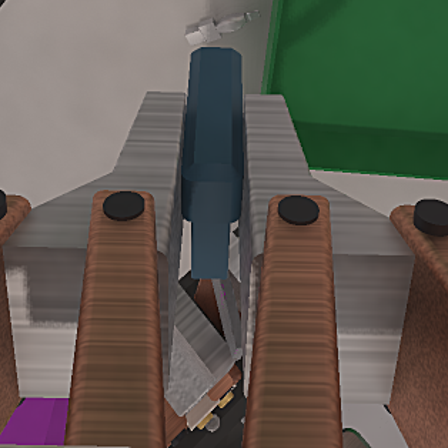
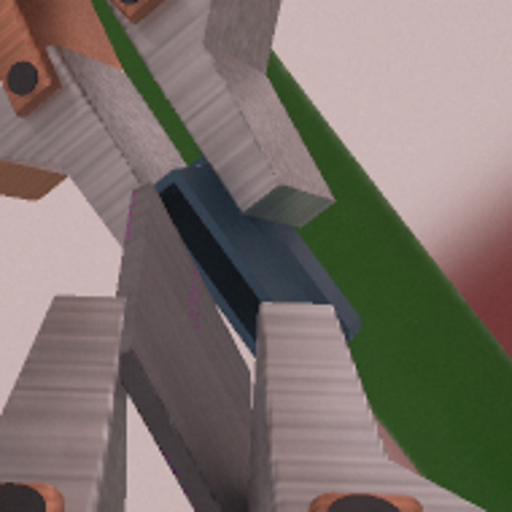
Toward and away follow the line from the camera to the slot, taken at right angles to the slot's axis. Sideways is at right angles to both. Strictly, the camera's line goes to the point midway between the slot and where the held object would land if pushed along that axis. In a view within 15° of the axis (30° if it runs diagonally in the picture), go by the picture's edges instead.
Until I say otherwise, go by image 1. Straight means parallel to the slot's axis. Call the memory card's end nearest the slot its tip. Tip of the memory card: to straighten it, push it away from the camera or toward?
Away

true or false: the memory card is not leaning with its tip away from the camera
true

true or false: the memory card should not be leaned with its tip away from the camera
false

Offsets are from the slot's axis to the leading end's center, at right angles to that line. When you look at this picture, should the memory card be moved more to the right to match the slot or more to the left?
left
